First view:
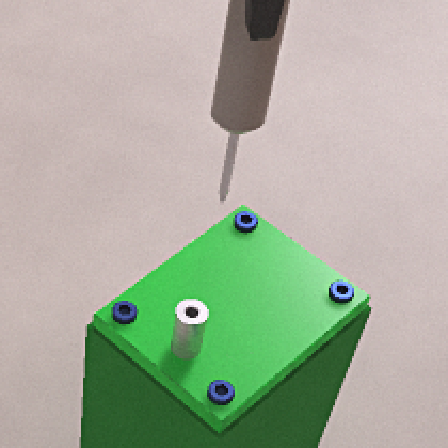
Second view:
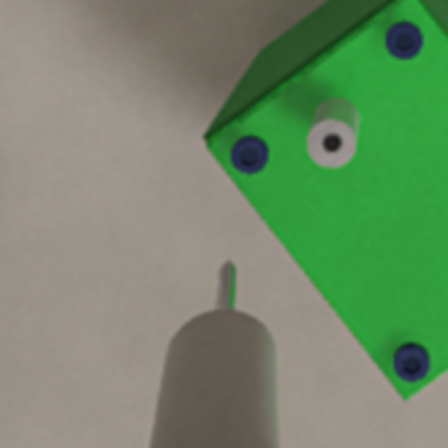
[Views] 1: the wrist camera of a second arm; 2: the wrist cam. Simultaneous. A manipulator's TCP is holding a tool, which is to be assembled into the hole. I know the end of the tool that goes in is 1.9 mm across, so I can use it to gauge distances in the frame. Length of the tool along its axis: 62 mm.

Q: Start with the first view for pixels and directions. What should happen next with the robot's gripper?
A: Swing the tool's back end 8° nearer to the camera, pivoting on its tip. Shift the tool 2 mm to the left and 8 mm further from the camera. Then slide it straight in.
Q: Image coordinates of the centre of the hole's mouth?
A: (192, 311)
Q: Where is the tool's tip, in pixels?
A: (221, 203)
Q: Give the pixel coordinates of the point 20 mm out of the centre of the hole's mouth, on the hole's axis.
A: (202, 255)
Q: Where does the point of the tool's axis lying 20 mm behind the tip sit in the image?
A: (237, 117)
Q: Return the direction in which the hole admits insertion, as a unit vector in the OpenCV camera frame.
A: [-0.02, 0.59, 0.80]
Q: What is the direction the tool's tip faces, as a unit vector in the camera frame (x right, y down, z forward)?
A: [-0.05, 0.70, 0.72]
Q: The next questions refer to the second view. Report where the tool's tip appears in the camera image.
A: (228, 260)
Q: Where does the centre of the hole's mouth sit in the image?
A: (331, 143)
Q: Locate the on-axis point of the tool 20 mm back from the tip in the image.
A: (221, 359)
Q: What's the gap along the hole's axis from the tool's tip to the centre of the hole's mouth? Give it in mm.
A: 45 mm
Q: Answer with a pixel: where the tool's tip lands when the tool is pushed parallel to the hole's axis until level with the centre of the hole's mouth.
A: (277, 140)
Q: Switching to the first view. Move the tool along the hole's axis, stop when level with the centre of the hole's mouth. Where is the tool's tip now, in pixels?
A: (195, 340)
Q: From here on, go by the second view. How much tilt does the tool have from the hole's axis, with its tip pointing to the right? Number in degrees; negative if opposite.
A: -8
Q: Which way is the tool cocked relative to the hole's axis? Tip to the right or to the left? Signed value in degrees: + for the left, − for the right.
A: 8
